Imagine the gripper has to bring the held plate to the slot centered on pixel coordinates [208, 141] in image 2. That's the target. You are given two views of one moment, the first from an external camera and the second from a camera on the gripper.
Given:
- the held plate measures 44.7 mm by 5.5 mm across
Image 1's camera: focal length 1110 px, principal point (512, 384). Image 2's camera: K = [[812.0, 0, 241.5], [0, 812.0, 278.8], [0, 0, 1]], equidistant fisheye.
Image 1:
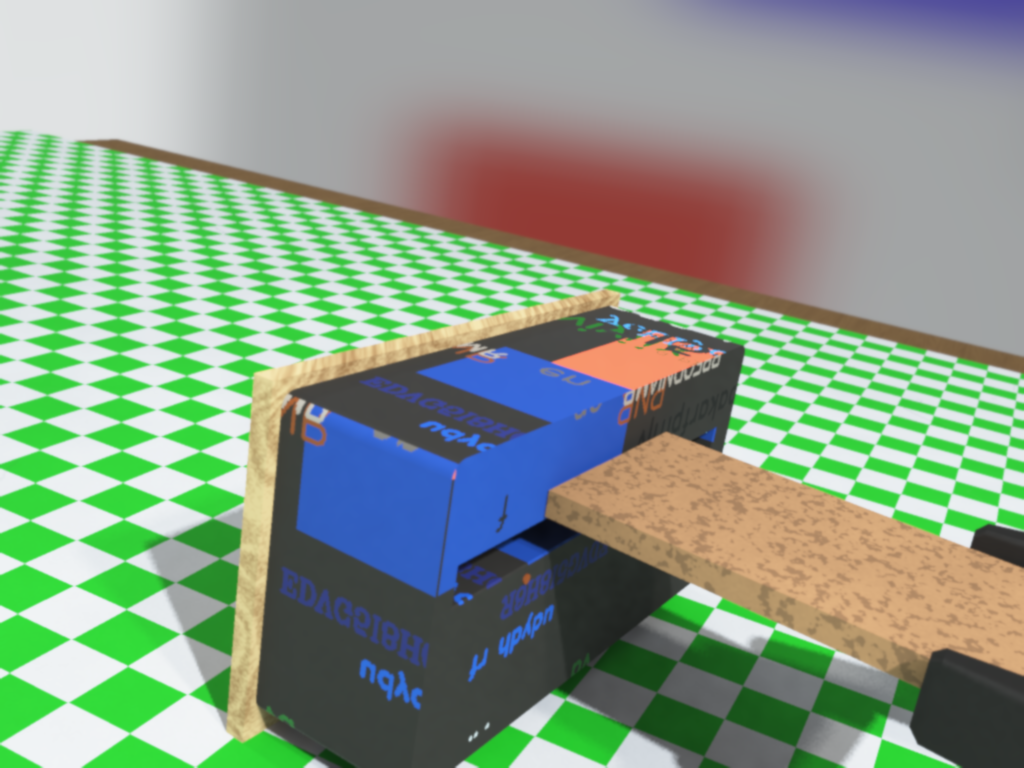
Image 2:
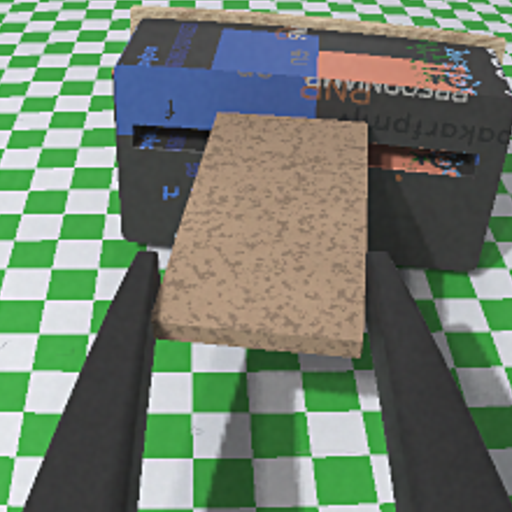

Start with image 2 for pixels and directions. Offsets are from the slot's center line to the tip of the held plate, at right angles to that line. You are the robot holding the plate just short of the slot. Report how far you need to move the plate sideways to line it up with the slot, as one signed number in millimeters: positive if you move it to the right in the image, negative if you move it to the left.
-23.8 mm

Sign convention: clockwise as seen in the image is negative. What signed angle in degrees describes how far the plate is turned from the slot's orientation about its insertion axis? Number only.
2

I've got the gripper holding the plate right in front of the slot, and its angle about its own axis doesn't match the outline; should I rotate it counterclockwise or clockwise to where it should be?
Rotate it 2° clockwise.

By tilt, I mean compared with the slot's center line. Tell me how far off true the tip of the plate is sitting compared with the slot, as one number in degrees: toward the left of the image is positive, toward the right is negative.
-2°

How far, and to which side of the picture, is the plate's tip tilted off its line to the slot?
2° to the right

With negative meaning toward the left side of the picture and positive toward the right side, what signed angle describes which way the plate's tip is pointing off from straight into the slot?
+2°

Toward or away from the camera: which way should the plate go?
Away from the camera

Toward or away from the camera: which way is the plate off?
Toward the camera

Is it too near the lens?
Yes
